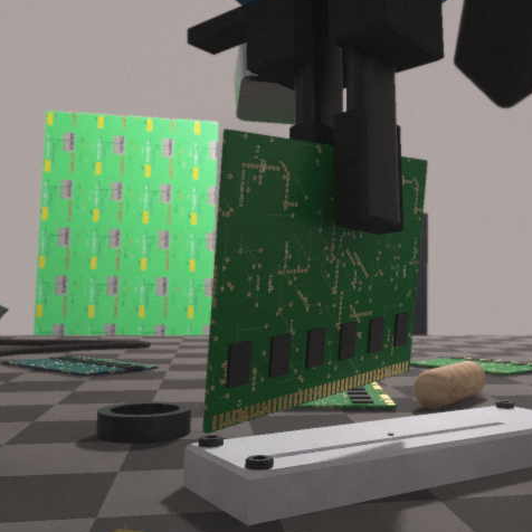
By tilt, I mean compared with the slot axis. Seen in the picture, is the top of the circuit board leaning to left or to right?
right
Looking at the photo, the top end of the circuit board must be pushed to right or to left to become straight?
left
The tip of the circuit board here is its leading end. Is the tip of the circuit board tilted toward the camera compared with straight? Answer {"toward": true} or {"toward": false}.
{"toward": false}
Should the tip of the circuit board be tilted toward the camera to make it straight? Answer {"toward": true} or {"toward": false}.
{"toward": true}
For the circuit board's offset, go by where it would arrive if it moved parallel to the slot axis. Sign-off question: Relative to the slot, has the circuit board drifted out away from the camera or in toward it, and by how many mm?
In toward the camera, 14.4 mm
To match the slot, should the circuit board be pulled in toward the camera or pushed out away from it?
Pushed out
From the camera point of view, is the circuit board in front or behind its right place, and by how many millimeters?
In front, 14.4 mm
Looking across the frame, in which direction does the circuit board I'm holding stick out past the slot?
To the left.
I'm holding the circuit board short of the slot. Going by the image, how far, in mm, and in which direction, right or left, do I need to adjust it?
22.2 mm, right
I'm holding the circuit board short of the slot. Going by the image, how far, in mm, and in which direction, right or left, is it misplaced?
22.2 mm, left
